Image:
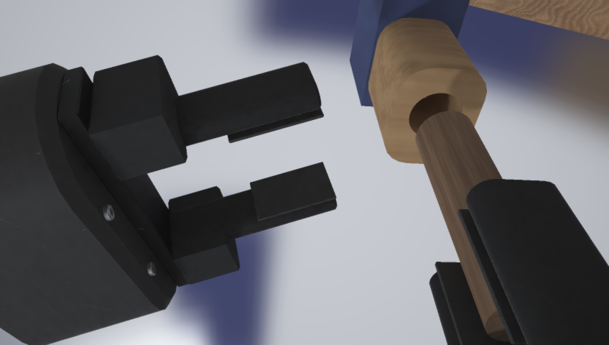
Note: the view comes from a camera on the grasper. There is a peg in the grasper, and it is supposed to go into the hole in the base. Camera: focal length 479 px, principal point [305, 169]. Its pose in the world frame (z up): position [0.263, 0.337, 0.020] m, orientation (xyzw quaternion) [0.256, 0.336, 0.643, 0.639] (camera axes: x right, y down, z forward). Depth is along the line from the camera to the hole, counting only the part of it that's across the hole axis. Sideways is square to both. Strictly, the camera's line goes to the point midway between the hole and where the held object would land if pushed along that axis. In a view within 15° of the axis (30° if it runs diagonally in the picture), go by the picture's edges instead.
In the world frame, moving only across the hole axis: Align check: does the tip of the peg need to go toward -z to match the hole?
no
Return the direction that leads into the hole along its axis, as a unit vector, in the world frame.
[1.00, 0.00, 0.00]
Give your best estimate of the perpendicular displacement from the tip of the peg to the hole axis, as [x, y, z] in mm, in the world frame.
[0.0, 2.0, 2.9]
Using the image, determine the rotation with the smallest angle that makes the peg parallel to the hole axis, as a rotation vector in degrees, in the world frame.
[0, 0, 0]
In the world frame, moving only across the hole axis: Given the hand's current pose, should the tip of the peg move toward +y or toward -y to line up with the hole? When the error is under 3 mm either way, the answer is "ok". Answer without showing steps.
ok
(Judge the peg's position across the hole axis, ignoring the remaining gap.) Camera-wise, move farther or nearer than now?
Farther
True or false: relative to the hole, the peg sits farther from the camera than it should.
False
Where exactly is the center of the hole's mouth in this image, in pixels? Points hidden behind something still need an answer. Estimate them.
[435, 116]
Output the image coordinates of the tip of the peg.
[444, 134]
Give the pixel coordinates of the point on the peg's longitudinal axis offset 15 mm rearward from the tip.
[459, 167]
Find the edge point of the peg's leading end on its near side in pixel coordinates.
[434, 114]
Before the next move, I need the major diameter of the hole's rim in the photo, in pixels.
55
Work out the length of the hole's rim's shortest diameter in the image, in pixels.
41
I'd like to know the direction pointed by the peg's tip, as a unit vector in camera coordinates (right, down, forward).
[-0.05, -0.65, 0.76]
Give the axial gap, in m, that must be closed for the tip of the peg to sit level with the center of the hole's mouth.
0.0142 m
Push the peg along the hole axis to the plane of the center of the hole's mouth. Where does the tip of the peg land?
[431, 108]
